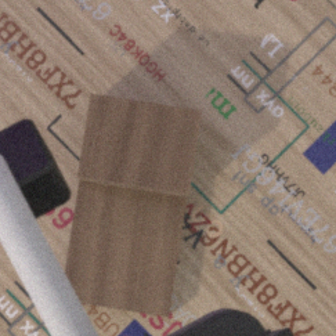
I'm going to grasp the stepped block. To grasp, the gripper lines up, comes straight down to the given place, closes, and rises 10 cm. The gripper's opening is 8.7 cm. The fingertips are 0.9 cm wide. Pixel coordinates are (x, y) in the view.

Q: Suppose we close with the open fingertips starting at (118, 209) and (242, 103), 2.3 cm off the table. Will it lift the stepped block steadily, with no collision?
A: No.
